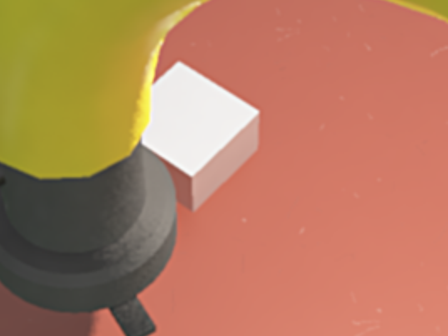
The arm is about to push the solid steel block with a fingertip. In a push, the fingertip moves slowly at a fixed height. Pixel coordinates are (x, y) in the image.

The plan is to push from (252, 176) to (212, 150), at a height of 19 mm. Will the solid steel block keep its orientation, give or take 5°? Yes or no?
Yes
